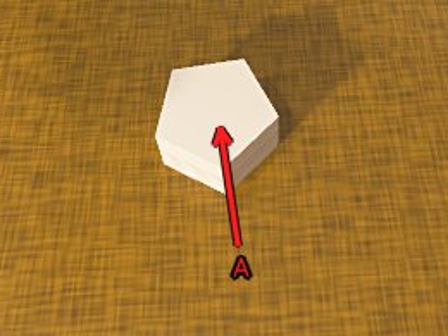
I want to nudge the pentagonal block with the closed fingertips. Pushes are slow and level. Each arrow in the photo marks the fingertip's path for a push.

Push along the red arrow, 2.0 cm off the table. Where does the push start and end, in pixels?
From (237, 244) to (220, 129)

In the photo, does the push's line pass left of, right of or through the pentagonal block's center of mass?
Through it

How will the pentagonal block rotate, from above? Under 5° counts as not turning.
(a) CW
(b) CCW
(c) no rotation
c
